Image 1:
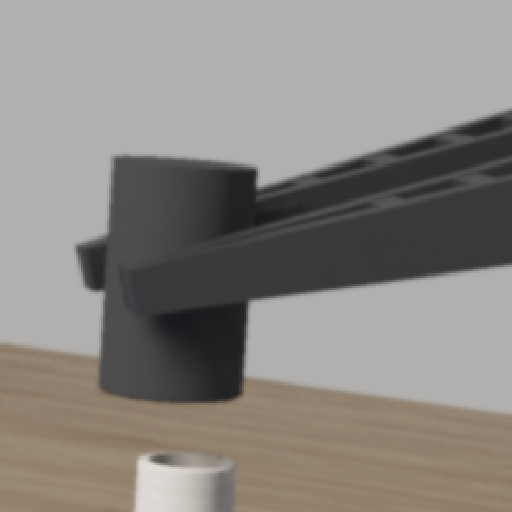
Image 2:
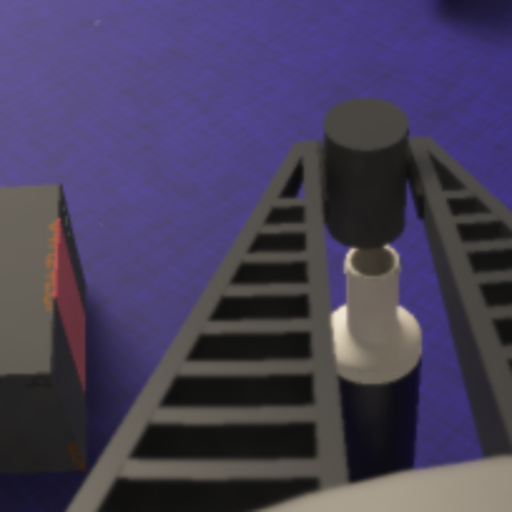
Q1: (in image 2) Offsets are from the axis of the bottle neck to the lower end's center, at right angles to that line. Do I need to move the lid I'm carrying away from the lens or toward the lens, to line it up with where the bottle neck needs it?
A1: I need to move it toward the lens.
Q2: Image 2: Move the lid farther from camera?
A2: No
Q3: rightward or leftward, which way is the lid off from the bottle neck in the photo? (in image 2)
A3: leftward
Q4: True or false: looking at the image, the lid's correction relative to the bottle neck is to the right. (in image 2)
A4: True
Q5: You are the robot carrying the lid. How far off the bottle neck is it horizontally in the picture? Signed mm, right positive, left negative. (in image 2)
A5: -1 mm
